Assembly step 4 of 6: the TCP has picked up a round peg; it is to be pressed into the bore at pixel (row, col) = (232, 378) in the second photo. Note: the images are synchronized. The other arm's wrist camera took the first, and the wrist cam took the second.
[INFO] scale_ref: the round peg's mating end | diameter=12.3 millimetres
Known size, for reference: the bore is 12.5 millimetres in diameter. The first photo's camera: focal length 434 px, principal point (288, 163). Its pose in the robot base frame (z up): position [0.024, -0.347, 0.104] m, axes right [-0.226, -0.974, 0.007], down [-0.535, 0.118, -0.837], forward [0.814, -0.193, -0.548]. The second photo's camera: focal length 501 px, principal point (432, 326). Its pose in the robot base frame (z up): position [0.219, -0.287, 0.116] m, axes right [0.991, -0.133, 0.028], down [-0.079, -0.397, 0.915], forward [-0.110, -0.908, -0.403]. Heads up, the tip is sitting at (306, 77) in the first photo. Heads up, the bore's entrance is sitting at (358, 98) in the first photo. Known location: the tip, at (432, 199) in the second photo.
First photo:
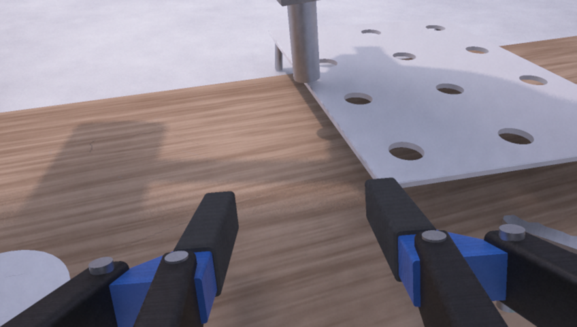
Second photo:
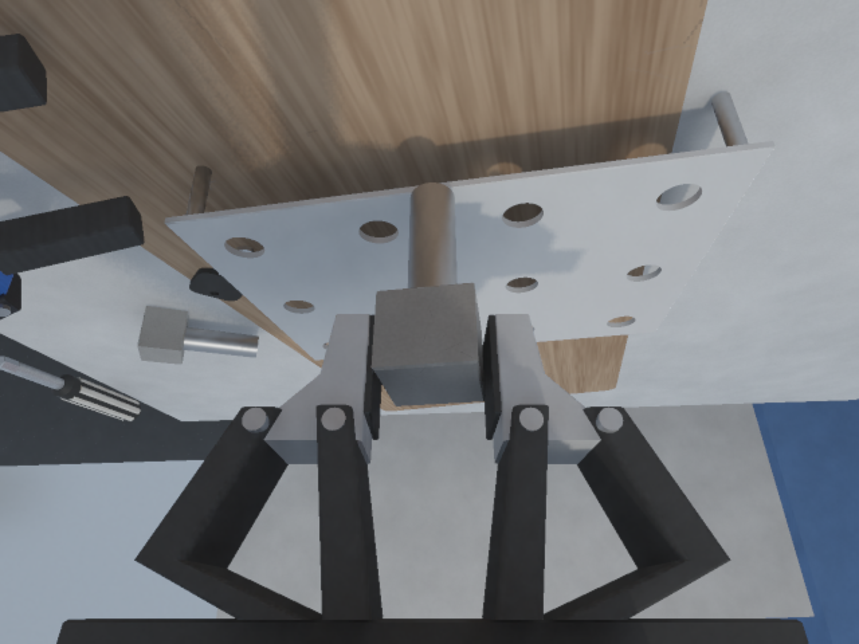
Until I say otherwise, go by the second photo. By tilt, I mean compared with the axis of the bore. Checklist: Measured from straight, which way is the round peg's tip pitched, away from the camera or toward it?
The tip is pitched 6° away from the camera.

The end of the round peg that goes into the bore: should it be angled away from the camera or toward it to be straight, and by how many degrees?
Toward the camera, 6°

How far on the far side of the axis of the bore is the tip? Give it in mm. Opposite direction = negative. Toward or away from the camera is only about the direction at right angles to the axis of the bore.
-21.3

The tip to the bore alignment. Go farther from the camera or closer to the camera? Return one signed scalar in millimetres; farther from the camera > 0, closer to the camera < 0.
21.3

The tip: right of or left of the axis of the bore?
right

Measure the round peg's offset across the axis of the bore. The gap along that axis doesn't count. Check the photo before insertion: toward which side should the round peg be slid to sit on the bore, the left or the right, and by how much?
The left, 15.9 mm
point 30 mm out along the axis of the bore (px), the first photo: (365, 29)
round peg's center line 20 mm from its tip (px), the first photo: (303, 34)
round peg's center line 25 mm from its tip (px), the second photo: (432, 273)
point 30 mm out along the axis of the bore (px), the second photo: (377, 318)
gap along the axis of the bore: 3.6 mm
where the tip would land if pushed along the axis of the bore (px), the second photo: (432, 188)
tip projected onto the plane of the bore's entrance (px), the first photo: (306, 84)
